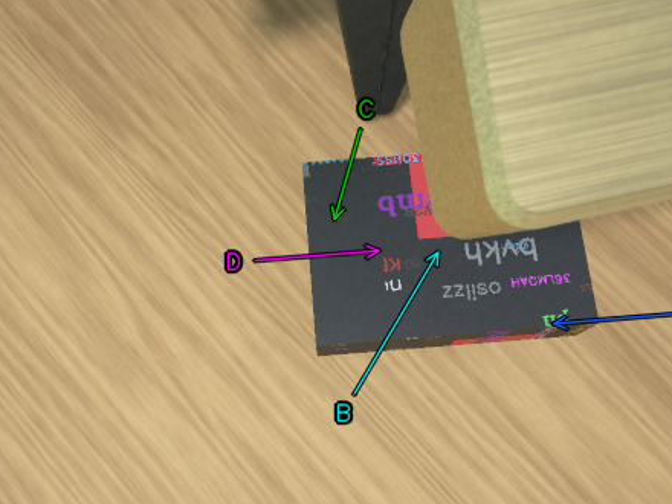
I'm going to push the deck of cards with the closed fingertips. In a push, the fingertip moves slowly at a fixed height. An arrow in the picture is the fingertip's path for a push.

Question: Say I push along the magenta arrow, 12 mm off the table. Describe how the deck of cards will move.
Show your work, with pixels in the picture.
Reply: The push goes from (254, 260) to (378, 250).
In the picture, it goes mostly right.
The center of mass is at (440, 250). Projected to the push's height, it's at (442, 245).
The push's line passes through the center of mass.
Pushing right, through the center of mass, slides it with almost no turn.
Answer: It slides along with almost no turn.
